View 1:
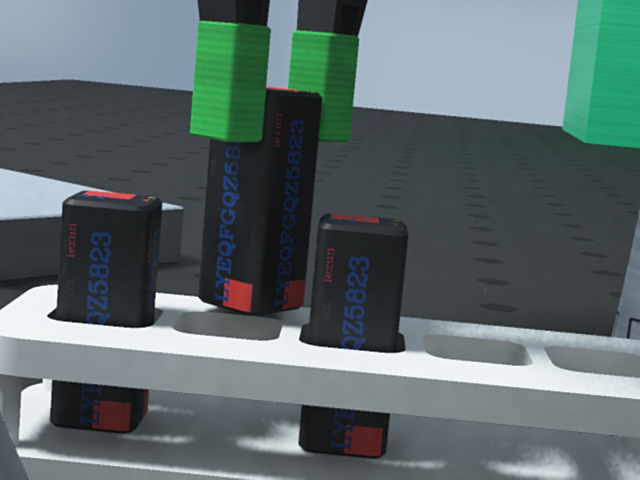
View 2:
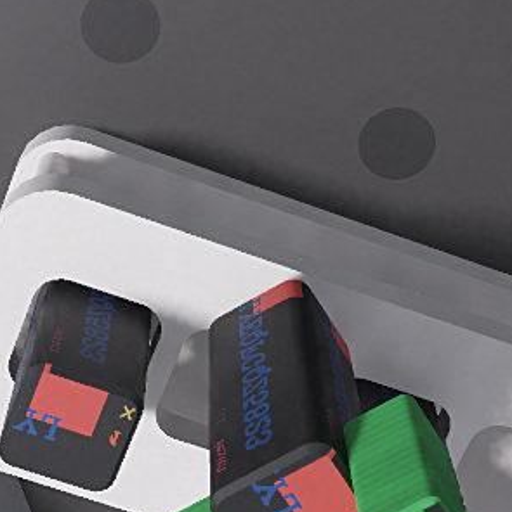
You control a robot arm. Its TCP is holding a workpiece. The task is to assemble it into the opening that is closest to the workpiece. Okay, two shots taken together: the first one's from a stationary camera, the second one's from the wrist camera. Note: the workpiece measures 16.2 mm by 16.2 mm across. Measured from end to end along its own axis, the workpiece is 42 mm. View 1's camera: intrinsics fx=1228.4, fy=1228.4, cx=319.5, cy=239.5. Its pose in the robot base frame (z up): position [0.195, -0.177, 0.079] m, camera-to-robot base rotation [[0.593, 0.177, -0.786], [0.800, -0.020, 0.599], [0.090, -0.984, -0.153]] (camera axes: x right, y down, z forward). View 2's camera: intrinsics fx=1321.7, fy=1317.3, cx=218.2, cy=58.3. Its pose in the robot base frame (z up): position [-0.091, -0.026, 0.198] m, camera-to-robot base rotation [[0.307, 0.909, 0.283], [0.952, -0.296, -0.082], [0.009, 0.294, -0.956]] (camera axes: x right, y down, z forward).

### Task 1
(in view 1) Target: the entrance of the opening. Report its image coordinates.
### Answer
(229, 325)

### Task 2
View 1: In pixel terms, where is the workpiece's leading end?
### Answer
(250, 304)

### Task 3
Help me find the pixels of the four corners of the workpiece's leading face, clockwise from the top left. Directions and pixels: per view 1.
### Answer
(197, 301), (249, 294), (303, 308), (252, 316)

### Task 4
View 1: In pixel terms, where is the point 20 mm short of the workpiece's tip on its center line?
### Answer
(259, 203)

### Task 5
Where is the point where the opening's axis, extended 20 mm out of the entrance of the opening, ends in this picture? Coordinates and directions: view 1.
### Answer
(237, 218)

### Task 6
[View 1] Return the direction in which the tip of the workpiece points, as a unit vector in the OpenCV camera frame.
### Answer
[-0.09, 0.98, 0.15]

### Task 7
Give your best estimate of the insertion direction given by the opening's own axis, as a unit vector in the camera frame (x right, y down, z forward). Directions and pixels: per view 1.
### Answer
[-0.09, 0.98, 0.15]

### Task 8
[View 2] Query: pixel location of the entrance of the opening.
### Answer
(231, 396)

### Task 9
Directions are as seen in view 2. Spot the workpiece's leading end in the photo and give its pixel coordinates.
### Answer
(279, 339)

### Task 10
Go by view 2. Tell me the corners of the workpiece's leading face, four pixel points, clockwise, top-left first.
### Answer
(209, 325), (297, 277), (347, 354), (261, 400)

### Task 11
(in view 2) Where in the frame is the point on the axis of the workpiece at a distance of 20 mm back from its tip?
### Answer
(287, 416)

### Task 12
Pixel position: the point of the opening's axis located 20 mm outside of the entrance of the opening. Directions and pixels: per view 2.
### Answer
(234, 477)

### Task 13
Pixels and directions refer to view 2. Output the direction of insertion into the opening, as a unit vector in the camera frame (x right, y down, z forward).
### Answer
[-0.01, -0.29, 0.96]

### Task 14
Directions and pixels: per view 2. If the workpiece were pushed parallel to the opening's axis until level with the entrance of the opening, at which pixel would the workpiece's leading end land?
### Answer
(278, 334)

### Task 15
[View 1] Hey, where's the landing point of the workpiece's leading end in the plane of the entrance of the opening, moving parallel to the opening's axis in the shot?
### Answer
(249, 313)

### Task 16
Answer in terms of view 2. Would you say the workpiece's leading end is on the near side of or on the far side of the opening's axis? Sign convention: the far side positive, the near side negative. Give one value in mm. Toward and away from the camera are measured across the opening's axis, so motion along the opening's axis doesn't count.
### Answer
-9.8

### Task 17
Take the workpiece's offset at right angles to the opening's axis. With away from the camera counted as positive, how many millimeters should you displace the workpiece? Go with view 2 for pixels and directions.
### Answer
9.8 mm

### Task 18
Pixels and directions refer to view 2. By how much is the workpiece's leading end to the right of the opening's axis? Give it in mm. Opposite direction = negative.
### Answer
7.5

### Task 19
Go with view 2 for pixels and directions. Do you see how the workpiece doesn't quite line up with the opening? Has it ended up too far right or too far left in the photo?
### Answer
It's ended up too far right.

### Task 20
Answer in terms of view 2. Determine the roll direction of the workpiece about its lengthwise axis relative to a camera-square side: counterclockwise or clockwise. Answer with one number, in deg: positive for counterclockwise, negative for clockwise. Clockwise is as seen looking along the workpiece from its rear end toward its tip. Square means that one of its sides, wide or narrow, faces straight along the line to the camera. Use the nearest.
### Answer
25.1
